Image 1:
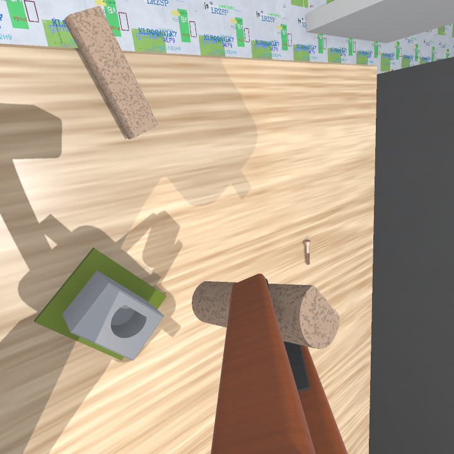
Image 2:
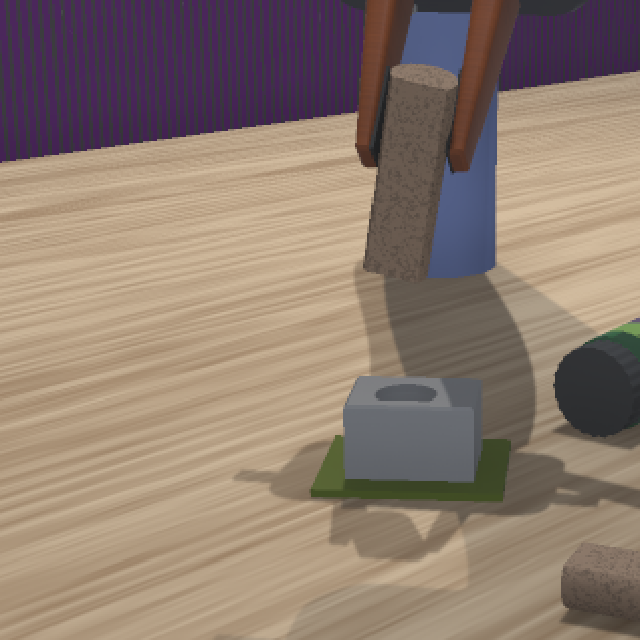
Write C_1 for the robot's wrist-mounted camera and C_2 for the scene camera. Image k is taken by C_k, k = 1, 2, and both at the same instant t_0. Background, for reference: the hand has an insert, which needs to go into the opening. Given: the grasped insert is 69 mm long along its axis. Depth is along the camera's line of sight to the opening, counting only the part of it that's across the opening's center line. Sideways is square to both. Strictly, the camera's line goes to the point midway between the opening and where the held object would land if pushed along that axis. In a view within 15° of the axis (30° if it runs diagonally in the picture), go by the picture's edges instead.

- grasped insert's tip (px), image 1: (209, 301)
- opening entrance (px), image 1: (129, 320)
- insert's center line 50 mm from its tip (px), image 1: (280, 310)
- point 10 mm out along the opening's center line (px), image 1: (135, 327)
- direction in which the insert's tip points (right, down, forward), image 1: [-0.59, 0.12, 0.80]
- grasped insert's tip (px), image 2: (395, 269)
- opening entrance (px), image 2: (405, 394)
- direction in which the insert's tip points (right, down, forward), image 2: [-0.16, 0.87, 0.47]
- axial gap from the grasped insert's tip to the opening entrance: 57 mm
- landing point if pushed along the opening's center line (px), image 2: (398, 428)
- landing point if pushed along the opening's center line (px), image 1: (162, 271)
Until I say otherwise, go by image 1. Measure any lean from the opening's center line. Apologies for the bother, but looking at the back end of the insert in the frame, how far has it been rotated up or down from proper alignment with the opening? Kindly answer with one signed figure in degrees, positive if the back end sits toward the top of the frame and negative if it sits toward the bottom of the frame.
+11.3°
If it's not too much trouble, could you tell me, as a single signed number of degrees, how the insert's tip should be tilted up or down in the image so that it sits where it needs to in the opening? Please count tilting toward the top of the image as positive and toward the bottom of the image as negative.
+11.3°
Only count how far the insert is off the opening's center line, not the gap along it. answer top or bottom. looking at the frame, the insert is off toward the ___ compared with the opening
top
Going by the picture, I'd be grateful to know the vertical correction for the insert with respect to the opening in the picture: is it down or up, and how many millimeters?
Down, 36 mm
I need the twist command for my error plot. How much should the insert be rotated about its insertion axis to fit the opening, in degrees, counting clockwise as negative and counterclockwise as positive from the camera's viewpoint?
7.1°
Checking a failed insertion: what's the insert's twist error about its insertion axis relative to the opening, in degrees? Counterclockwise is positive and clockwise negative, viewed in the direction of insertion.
-7.1°
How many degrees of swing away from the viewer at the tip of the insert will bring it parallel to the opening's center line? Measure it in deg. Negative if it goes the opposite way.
-11.5
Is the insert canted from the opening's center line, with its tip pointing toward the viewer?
no
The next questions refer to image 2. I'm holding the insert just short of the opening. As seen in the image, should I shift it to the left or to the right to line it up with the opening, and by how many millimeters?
To the right, 3 mm
